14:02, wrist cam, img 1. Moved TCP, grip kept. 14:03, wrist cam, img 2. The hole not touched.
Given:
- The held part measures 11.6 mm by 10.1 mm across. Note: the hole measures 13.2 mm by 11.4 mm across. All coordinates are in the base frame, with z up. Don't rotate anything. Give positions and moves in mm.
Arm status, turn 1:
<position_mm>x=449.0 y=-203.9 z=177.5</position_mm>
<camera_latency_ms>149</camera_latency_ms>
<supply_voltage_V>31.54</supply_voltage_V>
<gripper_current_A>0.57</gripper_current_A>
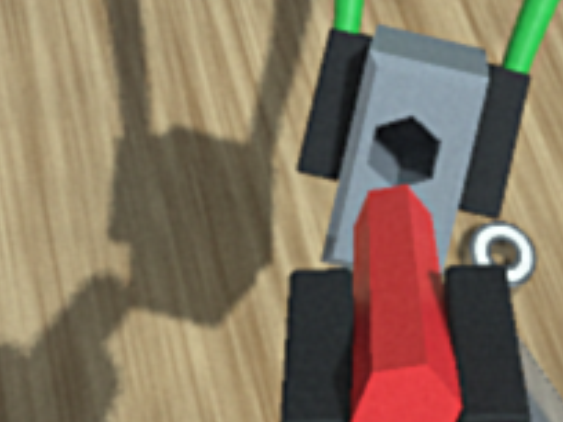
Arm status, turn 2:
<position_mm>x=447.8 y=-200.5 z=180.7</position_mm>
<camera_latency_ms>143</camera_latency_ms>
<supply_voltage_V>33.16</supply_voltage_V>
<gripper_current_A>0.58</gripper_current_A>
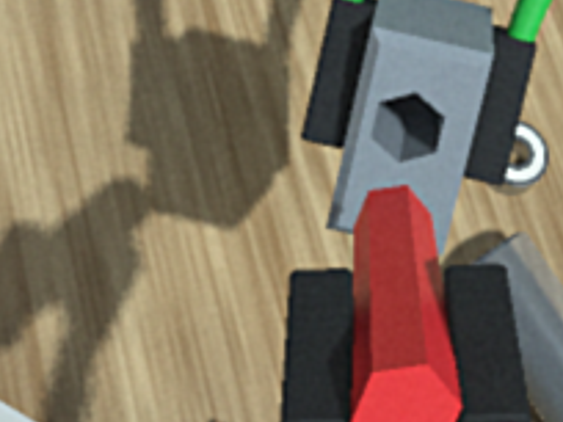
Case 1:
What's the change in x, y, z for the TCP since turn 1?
x=-1.2 y=3.4 z=3.2
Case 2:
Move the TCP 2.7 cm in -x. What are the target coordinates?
x=420.8 y=-200.5 z=180.7
